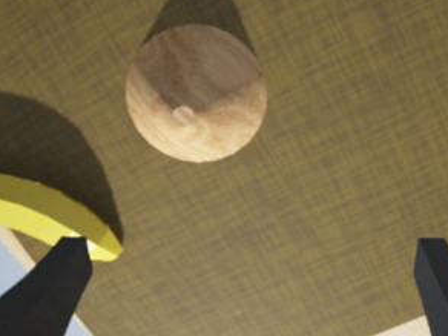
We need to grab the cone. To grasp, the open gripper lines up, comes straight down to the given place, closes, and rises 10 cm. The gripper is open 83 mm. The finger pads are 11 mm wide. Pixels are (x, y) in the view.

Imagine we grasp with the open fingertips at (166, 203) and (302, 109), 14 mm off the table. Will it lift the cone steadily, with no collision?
No.
